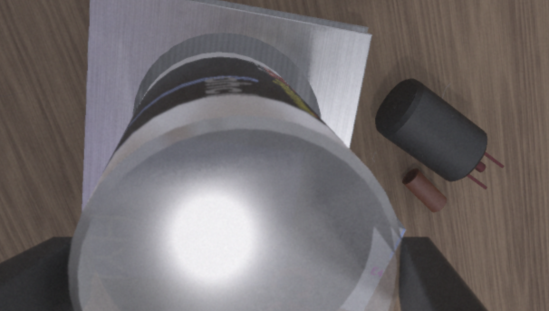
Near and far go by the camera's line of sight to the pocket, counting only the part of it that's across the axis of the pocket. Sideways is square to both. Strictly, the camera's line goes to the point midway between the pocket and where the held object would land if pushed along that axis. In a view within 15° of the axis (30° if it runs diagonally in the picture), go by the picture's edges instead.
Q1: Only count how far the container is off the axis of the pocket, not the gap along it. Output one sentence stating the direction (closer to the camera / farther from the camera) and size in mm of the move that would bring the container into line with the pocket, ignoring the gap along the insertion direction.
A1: Move it 2.1 mm closer to the camera.
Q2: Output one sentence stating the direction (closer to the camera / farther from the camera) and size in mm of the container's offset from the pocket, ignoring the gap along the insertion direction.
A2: The container is 2.1 mm farther from the camera.
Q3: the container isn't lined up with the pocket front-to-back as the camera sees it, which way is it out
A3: back, away from the camera
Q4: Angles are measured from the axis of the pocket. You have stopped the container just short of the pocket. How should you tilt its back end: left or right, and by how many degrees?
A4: Left, 8°
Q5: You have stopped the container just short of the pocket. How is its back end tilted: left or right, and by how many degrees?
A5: Right, 8°
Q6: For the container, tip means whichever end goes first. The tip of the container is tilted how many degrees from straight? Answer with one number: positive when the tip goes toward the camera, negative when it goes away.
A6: -5°
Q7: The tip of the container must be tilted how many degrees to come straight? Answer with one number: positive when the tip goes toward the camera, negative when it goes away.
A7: +5°
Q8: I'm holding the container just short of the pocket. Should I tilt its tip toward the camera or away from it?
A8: Toward the camera.
